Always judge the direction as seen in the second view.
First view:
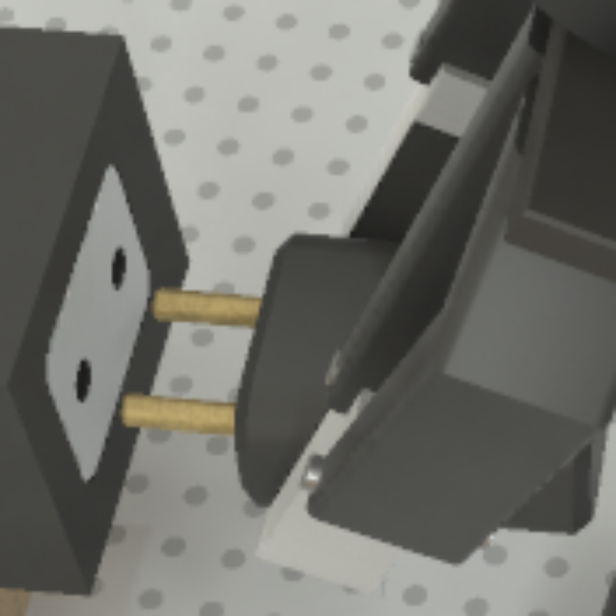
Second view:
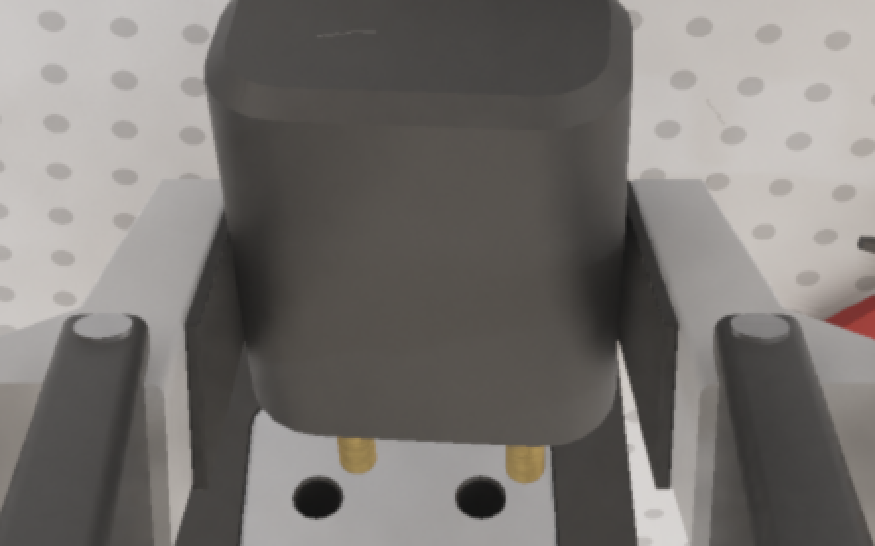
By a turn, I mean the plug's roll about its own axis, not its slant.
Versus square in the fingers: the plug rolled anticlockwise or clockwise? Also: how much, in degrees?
5° clockwise

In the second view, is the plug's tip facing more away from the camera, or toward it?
Away
